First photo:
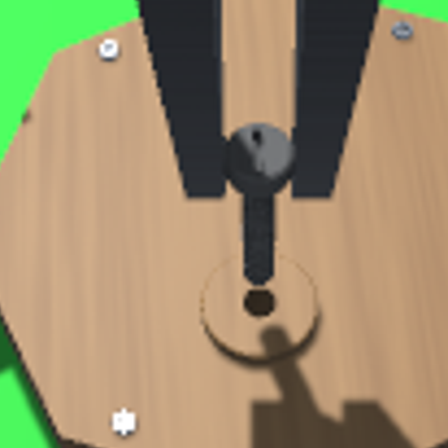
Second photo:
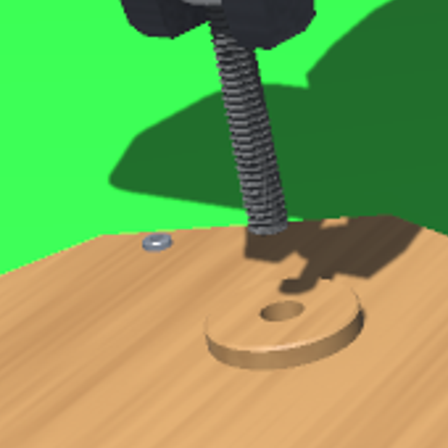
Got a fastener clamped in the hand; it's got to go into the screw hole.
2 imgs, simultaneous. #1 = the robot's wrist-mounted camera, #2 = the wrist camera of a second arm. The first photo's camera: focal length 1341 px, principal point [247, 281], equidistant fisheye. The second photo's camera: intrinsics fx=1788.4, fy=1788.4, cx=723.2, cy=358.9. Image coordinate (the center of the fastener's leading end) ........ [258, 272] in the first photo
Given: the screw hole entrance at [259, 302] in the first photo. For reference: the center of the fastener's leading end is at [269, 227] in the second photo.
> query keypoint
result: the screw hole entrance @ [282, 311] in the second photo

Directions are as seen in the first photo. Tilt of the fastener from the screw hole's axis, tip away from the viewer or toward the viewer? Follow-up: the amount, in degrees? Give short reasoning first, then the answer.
Tip at [258, 272]
30 mm back along its center line: [258, 168]
If it were straight, that would be at [258, 168]
The difference has a component of 0.0 px away from the viewer
At about 6.18 px/mm, that's 0.0 / 6.18 = 0.0 mm
Its rear end leans asin(0.0 / 30) = 0° that way
Answer: 0°

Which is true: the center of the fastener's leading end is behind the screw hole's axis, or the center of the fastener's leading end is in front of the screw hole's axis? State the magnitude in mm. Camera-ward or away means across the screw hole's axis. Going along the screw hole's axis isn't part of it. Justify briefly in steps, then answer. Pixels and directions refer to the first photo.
The first photo: tip at [258, 272], screw hole at [259, 302]
The second photo: tip at [269, 227], screw hole at [282, 311]
Let g be the gap along the axis, d the offset away from the first photo's camera, and s the offset to the right in the first photo
s ≈ -0.2 mm
In the first photo it looks 4.7 mm out along the axis: 0.45 g + 0.89 d = 4.7
In the second photo it looks 10.4 mm out along the axis: 0.9 g - 0.33 d + 0.29 s = 10.4
Solving: g = 11.4 mm, d = -0.5 mm
Answer: In front, 0.5 mm

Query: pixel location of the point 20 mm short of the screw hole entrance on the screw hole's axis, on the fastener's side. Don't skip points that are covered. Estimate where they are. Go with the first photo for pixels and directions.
[259, 242]

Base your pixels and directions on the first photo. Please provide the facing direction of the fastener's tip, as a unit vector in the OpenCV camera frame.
[0.01, 0.47, 0.88]

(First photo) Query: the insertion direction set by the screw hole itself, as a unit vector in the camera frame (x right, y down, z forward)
[0.01, 0.47, 0.88]

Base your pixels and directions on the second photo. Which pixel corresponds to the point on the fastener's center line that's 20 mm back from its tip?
[239, 72]

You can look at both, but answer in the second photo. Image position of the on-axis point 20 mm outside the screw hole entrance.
[253, 164]

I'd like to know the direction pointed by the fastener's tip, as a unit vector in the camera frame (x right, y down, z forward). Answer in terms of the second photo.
[0.05, 0.87, 0.49]

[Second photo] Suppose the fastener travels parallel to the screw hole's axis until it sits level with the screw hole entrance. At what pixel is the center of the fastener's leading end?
[285, 309]

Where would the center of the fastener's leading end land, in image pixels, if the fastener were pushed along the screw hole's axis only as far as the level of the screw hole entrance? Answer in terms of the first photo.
[258, 305]
